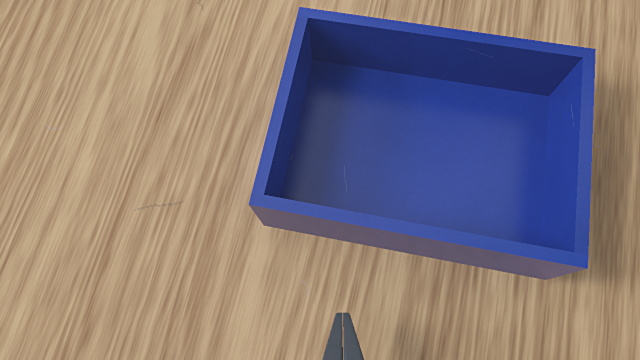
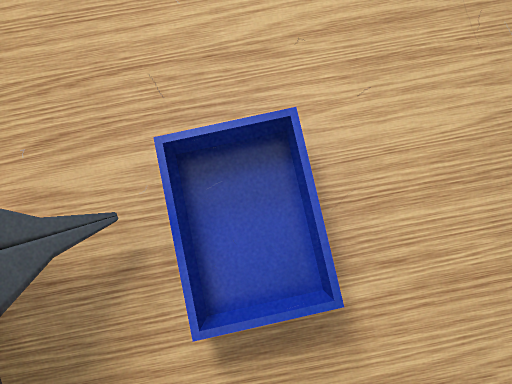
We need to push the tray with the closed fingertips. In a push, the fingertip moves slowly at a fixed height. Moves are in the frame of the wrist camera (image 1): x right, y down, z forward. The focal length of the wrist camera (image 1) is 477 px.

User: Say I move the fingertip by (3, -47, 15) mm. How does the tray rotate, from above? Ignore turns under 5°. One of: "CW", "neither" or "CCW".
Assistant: CW

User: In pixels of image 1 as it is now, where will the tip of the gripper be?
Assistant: (348, 162)

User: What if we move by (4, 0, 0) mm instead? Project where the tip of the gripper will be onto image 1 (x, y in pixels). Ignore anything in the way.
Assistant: (356, 316)

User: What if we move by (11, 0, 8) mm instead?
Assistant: (376, 309)

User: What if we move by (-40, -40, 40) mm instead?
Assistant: (232, 180)

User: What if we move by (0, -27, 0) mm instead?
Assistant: (342, 225)
